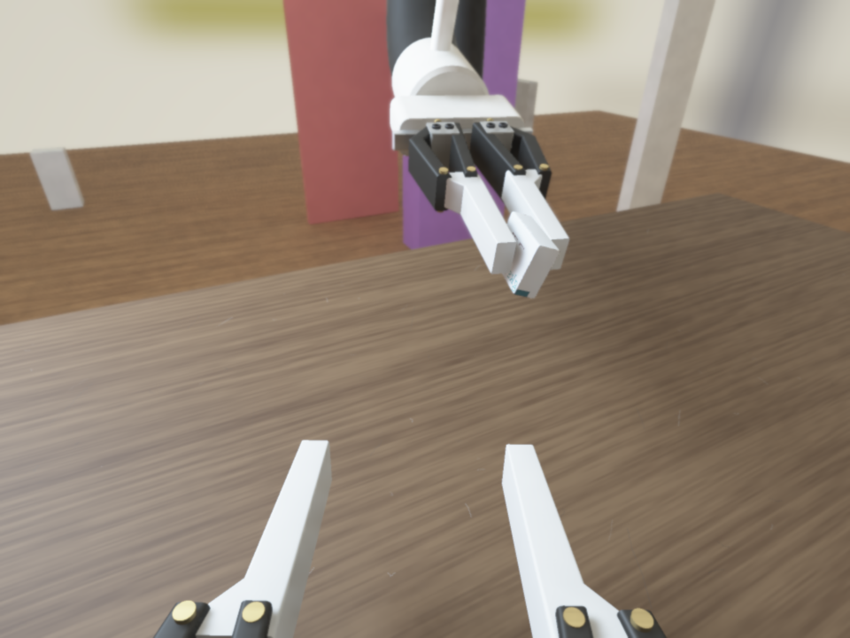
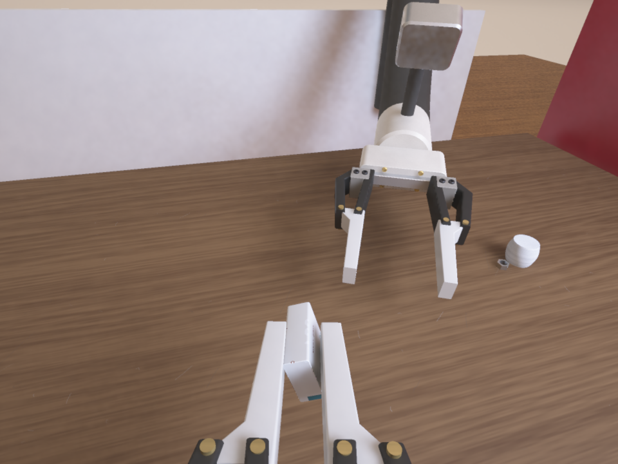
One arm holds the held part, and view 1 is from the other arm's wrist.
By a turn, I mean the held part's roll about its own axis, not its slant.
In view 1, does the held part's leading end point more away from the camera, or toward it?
toward
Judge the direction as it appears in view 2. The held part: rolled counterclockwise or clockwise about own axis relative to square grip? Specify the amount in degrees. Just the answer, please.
17.4° counterclockwise
